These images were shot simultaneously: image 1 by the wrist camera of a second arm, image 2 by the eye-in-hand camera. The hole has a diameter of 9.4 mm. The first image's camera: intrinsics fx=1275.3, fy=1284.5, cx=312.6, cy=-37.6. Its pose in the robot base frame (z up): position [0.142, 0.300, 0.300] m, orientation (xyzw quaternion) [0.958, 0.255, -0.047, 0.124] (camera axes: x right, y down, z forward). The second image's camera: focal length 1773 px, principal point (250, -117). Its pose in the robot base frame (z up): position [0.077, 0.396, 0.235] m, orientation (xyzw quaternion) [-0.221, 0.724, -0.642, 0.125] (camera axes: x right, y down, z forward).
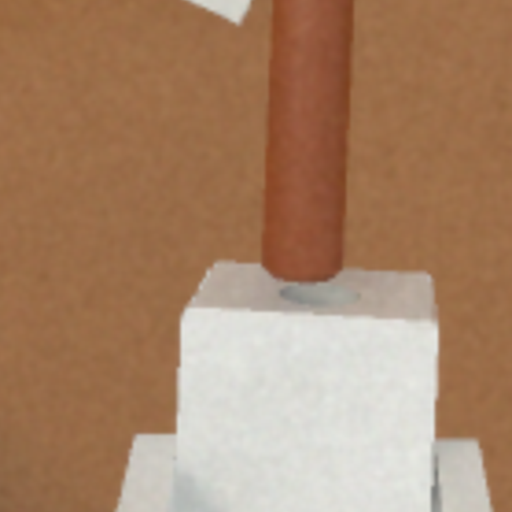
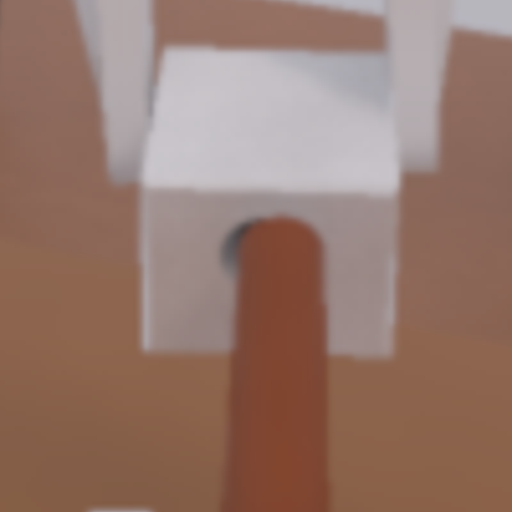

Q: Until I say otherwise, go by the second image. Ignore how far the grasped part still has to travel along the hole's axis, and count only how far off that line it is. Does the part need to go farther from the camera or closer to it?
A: Farther from the camera, by 2.8 mm.

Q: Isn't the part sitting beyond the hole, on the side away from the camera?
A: No

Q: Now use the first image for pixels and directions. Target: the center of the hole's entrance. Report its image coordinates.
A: (320, 294)

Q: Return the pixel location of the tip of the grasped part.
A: (301, 275)

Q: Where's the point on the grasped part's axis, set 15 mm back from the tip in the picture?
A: (307, 140)

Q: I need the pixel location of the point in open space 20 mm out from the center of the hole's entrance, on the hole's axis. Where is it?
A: (327, 118)

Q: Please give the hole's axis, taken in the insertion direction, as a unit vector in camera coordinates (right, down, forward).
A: [-0.04, 1.00, 0.01]

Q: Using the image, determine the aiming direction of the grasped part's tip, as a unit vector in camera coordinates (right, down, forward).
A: [-0.04, 1.00, 0.00]

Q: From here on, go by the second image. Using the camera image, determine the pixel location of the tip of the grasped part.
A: (282, 248)

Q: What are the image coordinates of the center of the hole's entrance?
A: (263, 256)

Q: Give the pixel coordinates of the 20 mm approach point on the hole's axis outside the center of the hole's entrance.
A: (258, 367)

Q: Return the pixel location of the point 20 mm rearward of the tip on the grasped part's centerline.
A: (279, 363)

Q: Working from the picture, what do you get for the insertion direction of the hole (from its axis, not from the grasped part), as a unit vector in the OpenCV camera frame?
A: [0.03, -0.35, 0.94]

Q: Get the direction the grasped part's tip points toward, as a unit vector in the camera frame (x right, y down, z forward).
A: [0.03, -0.36, 0.93]

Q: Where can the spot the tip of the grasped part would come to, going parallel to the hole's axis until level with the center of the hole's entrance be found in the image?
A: (282, 234)

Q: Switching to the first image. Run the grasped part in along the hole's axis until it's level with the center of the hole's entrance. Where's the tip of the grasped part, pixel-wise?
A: (300, 300)

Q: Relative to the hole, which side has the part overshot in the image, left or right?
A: Left

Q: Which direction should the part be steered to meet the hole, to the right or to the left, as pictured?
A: It should be steered to the right.
